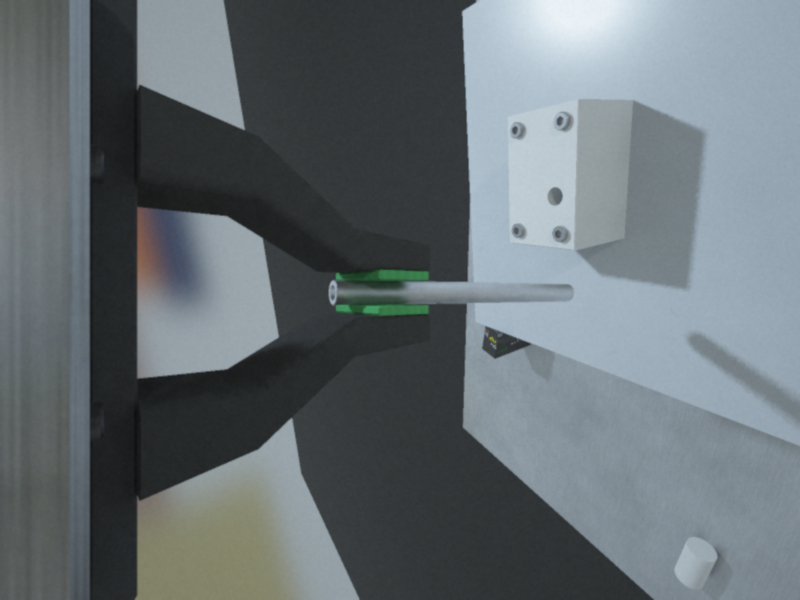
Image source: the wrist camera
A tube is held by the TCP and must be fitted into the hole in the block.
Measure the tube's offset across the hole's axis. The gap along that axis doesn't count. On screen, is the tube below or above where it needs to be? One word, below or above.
below

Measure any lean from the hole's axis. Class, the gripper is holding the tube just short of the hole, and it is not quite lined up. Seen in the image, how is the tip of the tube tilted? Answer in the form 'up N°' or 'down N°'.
down 12°

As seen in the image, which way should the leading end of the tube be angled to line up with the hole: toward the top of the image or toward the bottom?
top
